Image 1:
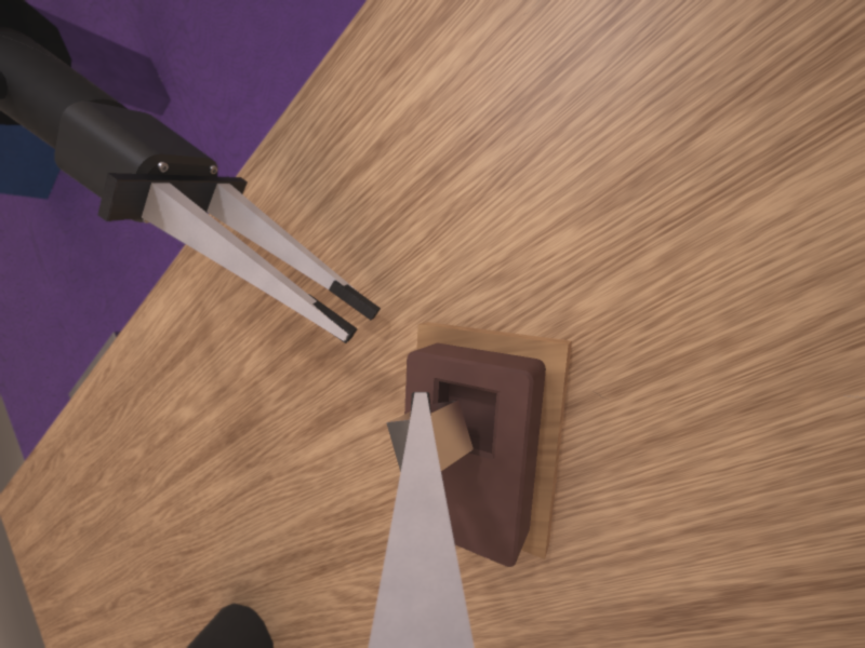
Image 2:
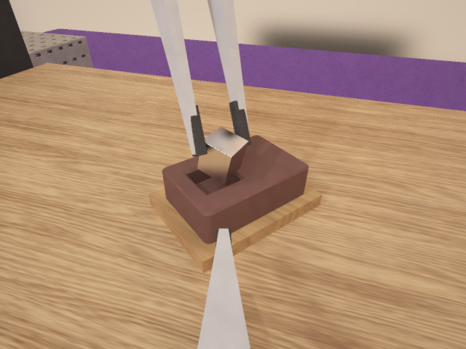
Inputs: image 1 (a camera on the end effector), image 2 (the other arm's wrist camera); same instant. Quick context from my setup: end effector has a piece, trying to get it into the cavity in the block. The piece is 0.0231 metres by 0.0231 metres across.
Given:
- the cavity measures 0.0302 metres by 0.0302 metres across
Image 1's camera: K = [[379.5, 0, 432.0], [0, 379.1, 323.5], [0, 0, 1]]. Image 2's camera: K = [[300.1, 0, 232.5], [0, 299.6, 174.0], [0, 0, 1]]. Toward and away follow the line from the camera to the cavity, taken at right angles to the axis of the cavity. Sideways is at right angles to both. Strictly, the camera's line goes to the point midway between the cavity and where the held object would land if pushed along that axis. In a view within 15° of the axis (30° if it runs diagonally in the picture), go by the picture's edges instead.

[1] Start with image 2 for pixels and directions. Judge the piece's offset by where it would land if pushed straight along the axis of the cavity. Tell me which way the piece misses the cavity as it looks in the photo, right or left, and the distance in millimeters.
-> Right, 4.6 millimeters
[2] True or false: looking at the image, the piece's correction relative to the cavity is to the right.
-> False
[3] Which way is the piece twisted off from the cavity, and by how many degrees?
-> Counterclockwise, 23°
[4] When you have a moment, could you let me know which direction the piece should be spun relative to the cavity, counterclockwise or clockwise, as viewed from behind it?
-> Clockwise
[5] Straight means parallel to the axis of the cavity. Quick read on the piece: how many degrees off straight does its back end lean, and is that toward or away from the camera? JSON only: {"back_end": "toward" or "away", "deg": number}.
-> {"back_end": "toward", "deg": 9}
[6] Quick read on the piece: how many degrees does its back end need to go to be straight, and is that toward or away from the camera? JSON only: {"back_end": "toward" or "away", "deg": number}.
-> {"back_end": "away", "deg": 9}
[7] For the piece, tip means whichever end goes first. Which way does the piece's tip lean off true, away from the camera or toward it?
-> Away
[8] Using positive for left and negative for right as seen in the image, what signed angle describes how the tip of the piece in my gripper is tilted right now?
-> 10°
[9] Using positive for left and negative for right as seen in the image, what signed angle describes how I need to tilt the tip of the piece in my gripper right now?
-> -10°
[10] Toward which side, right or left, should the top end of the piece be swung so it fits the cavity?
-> left
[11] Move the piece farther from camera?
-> Yes
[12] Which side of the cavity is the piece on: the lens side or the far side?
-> the lens side
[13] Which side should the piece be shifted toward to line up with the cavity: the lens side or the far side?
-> the far side
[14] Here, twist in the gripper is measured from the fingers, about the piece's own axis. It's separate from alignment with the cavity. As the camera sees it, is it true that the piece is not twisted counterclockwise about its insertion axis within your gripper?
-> No
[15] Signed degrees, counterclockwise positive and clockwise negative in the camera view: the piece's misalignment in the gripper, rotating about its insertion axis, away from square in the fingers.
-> 26°
